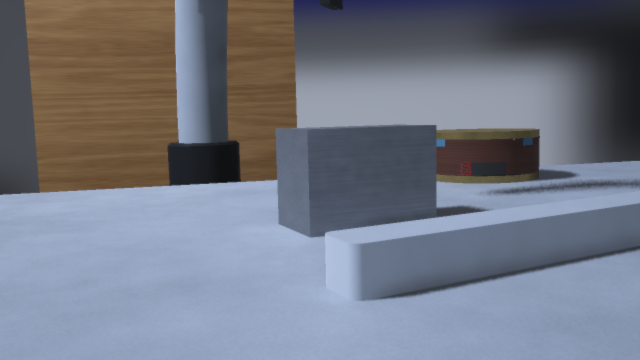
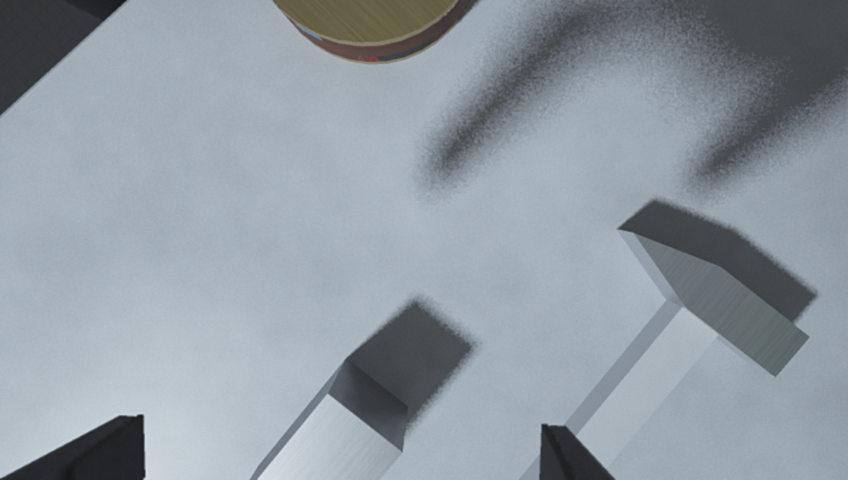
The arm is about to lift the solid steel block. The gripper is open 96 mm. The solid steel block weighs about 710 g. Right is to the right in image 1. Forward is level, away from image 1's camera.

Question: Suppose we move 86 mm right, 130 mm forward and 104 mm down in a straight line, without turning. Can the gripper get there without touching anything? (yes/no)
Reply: no
